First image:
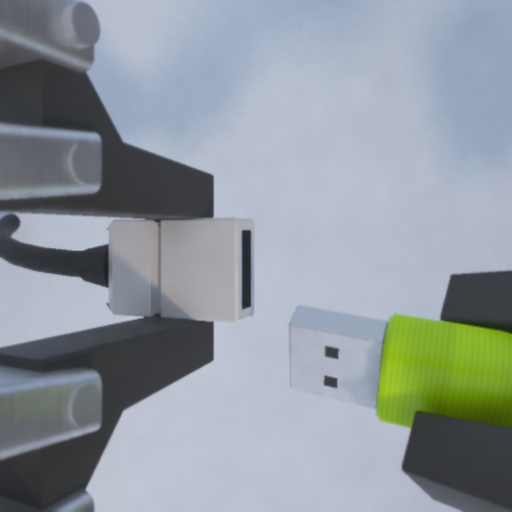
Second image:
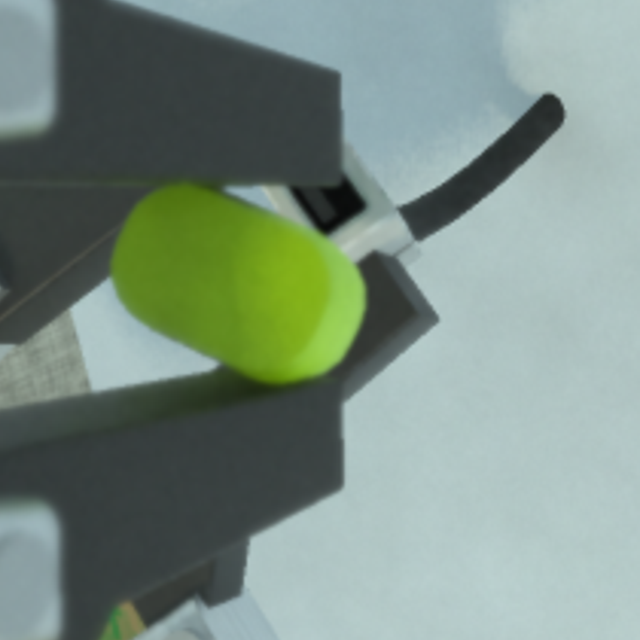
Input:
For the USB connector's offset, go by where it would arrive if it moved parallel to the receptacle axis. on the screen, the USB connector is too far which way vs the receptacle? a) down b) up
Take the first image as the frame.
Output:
a

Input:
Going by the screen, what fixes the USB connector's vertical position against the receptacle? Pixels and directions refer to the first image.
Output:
Bring it higher

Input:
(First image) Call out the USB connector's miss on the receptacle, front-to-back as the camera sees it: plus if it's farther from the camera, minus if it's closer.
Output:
-6.0 mm

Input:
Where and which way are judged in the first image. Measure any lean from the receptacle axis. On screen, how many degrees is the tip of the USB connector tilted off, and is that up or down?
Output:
7°, up

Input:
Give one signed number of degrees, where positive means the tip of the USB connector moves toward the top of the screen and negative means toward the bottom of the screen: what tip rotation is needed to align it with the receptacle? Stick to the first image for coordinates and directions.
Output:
-7
